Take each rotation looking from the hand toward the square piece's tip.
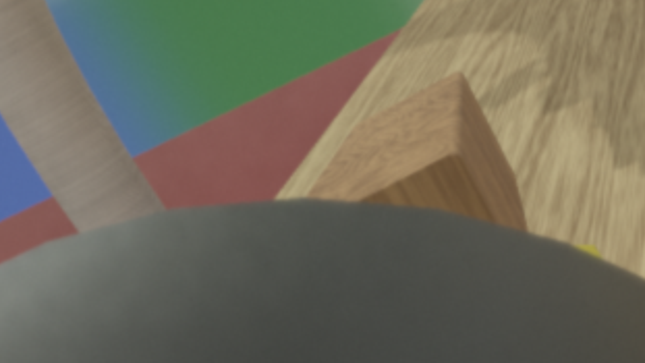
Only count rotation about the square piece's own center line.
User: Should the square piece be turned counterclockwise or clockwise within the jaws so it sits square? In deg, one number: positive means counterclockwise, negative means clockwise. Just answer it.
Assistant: -27
